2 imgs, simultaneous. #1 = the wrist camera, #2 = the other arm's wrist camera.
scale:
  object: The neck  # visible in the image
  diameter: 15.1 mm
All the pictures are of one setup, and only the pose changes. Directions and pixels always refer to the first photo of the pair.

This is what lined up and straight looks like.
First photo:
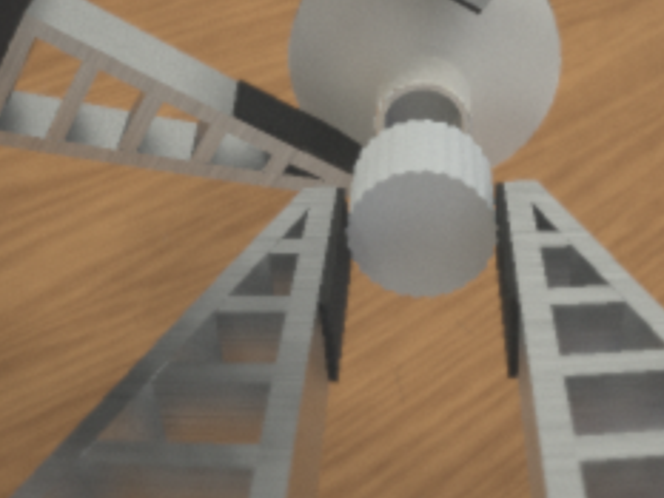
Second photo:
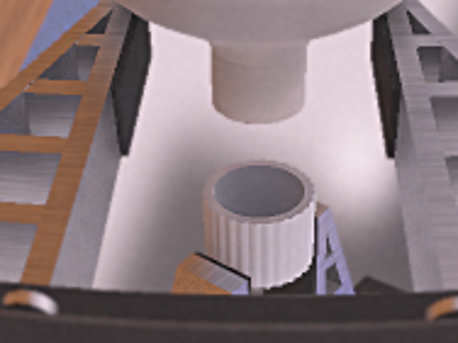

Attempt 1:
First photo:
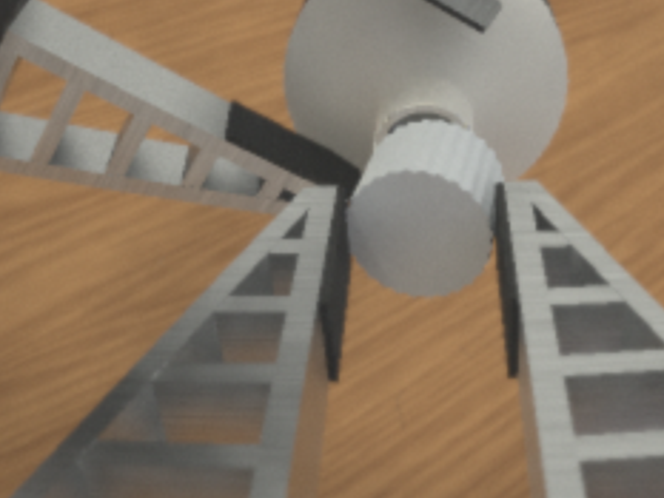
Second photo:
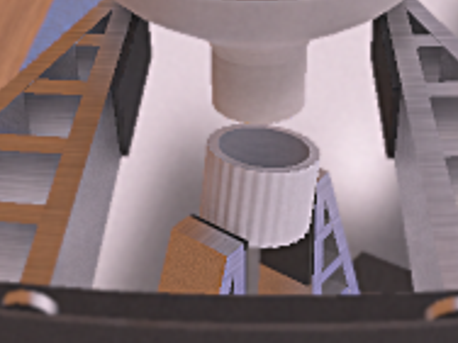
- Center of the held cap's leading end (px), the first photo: x=436, y=181
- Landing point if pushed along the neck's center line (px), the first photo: x=435, y=150

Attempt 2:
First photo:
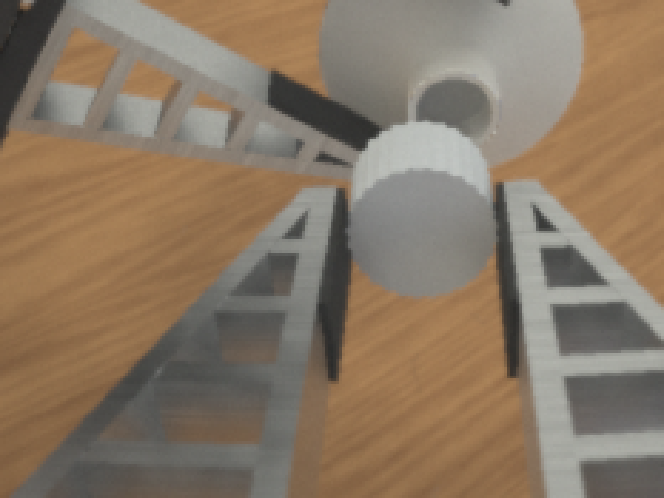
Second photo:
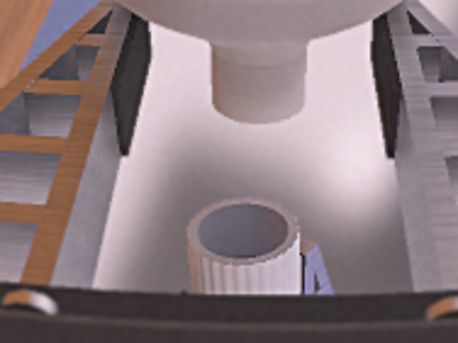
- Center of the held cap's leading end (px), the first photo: x=421, y=183
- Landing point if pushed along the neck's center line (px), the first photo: x=422, y=112
